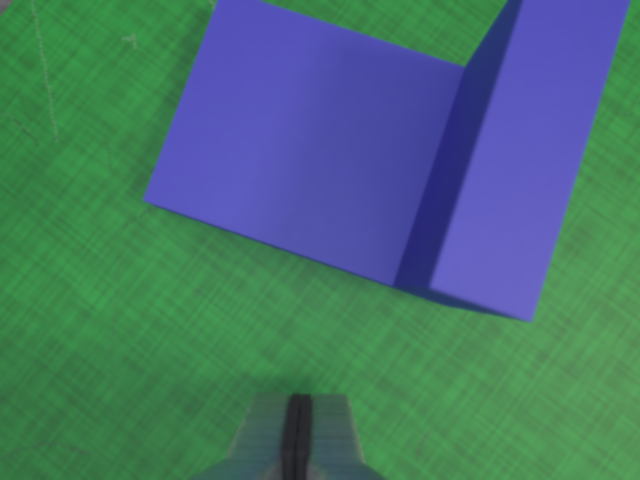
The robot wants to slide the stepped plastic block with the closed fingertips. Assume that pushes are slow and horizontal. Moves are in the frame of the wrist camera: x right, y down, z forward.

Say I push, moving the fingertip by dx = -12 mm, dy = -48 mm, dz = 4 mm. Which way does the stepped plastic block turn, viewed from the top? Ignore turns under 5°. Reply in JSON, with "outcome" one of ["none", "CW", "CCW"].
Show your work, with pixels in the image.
The push goes from (301, 415) to (245, 193).
In the image, it goes mostly up.
The center of mass is at (389, 155). Projected to the push's height, it's at (386, 162).
The push's line passes left of the center of mass.
Pushing up, left of the center of mass, turns it clockwise.
Answer: {"outcome": "CW"}

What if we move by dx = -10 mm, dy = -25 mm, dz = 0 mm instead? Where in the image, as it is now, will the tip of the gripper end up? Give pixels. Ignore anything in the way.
(255, 299)
